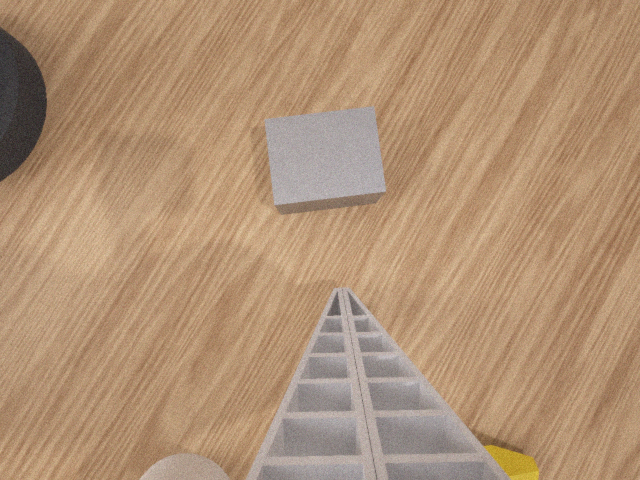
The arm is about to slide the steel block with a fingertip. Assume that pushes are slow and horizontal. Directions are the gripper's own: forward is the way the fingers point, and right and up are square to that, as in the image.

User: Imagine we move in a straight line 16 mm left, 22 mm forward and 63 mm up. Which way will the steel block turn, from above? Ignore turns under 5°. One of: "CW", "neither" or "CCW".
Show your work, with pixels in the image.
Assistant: The push goes from (341, 301) to (303, 154).
In the image, it goes mostly up.
The center of mass is at (324, 164).
The push's line passes left of the center of mass.
Pushing up, left of the center of mass, turns it clockwise.
Answer: CW

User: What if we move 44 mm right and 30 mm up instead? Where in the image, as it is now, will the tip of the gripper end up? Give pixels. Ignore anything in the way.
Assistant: (444, 234)
